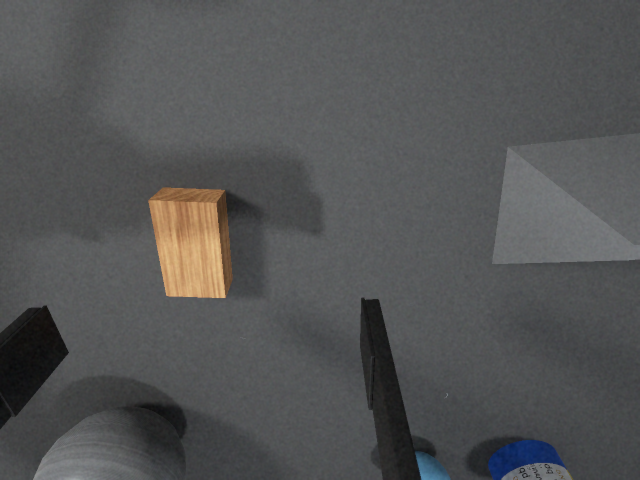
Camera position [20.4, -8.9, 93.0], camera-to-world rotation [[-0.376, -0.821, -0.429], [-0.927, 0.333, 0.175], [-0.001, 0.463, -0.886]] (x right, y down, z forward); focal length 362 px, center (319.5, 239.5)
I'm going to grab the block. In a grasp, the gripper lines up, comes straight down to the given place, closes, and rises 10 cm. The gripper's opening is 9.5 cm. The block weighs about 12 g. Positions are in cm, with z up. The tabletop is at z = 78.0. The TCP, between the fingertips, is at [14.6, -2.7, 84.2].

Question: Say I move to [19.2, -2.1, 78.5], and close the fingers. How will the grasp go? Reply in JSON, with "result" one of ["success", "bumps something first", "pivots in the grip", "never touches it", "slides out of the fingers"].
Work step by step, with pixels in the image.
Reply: Open fingertips: [58, 156] and [292, 149]
Their height above the table: 0.5 cm
Way in: clear.
Between the pads: nothing. They close 0.6 cm to the side of it.
Answer: {"result": "never touches it"}

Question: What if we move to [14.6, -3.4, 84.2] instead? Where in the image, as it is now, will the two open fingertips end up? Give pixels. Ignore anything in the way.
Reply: [76, 323] and [381, 316]

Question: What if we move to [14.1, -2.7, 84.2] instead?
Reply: [69, 340] and [365, 333]
